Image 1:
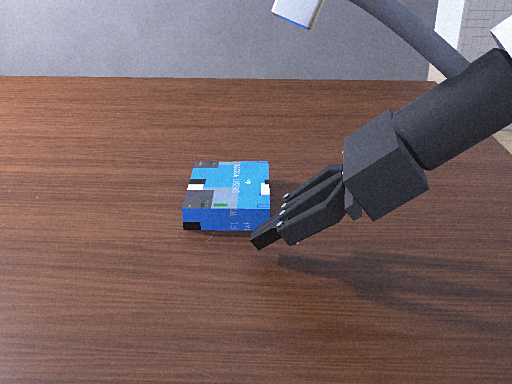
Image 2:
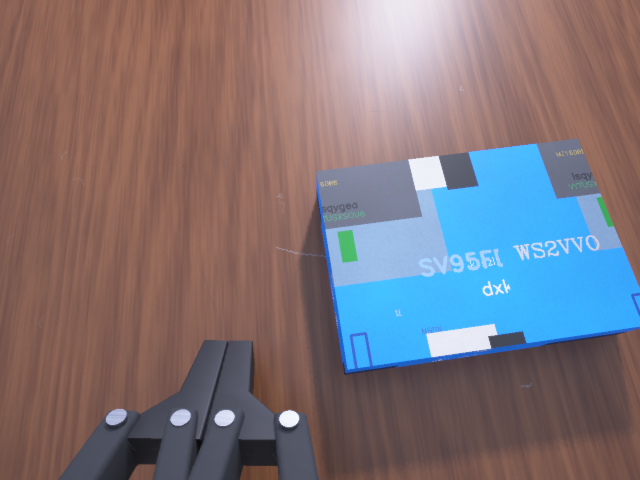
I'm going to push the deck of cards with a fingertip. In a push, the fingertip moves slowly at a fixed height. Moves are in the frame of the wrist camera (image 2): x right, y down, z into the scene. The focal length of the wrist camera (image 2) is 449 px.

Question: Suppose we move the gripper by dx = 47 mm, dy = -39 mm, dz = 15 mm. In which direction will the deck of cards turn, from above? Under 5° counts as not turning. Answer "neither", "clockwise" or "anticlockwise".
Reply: clockwise

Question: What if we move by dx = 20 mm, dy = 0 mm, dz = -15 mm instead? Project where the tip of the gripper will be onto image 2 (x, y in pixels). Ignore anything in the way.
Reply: [293, 367]
